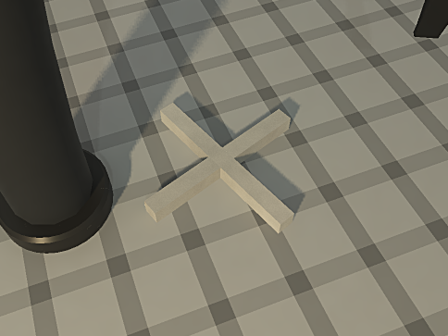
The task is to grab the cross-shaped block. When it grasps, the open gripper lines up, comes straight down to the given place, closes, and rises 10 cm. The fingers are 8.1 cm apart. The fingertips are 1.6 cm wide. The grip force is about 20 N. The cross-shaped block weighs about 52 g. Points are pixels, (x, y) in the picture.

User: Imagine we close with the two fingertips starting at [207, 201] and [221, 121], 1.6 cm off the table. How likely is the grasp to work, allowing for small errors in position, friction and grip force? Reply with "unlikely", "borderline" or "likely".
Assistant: borderline
